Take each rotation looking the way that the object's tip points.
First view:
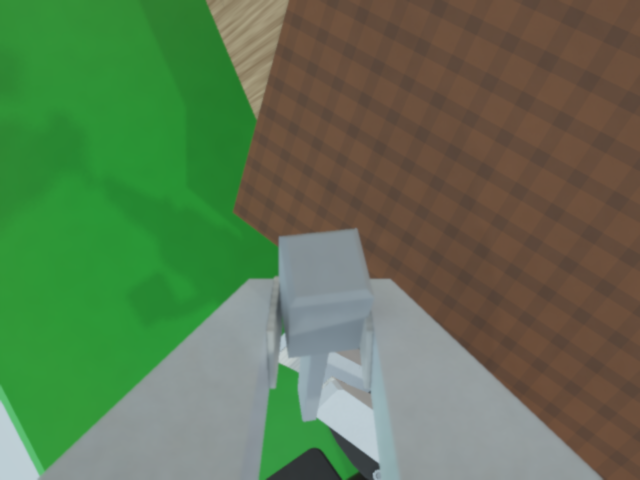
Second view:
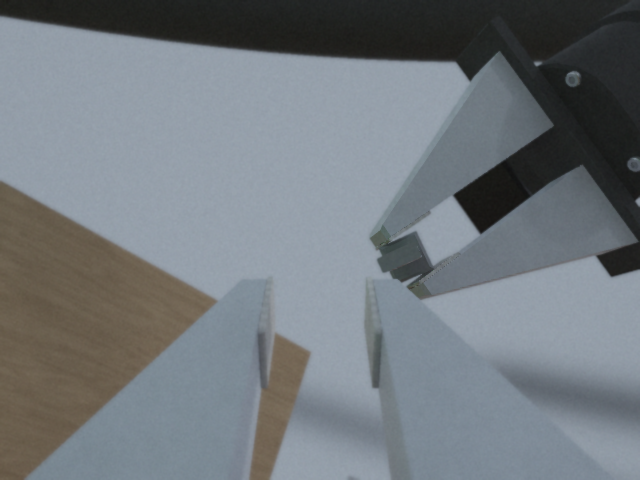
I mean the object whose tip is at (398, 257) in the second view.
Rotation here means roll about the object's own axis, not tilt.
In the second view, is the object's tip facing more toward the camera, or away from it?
toward
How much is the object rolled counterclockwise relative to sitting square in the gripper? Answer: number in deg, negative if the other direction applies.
10
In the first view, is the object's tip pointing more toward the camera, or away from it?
away
